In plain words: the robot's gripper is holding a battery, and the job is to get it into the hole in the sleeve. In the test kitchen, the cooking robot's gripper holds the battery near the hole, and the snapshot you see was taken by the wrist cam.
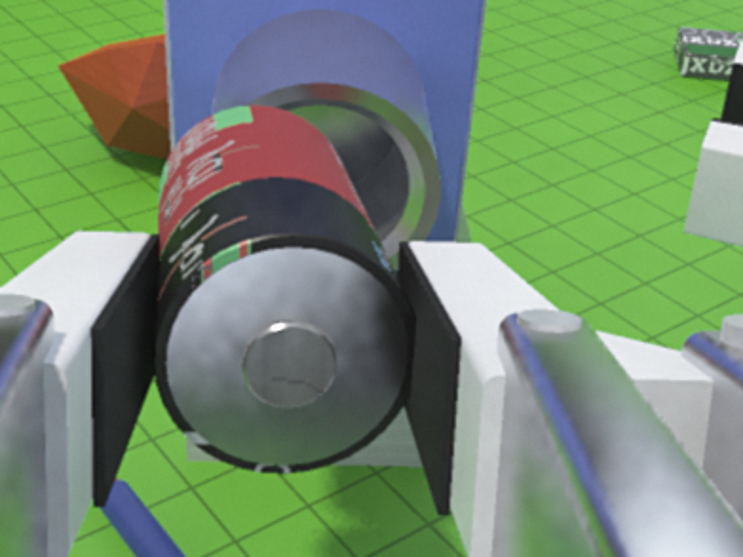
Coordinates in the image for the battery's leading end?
(253, 197)
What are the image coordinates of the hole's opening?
(319, 195)
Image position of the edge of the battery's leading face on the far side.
(252, 283)
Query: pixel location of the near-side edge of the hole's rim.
(325, 112)
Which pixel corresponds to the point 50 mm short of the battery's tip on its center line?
(288, 361)
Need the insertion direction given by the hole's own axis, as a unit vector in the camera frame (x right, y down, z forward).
[0.01, -0.57, 0.82]
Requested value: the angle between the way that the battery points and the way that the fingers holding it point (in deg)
11.1°
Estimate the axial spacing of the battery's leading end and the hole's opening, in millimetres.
8.8 mm
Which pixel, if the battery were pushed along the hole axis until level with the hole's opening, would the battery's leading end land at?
(256, 166)
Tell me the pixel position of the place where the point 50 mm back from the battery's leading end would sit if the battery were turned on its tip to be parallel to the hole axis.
(228, 446)
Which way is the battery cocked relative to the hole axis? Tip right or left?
left
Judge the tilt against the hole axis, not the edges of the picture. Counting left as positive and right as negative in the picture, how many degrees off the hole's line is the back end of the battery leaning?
-6.4°
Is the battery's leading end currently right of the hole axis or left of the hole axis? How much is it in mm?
left, 9.4 mm
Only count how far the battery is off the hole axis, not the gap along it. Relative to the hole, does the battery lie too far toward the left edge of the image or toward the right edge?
It lies too far toward the left edge.
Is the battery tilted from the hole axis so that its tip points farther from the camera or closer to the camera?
farther
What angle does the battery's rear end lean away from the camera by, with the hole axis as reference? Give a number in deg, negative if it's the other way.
-11.9
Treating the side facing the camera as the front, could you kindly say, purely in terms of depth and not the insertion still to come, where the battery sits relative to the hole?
In front of it
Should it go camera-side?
No.
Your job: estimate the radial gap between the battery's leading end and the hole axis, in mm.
10.3 mm
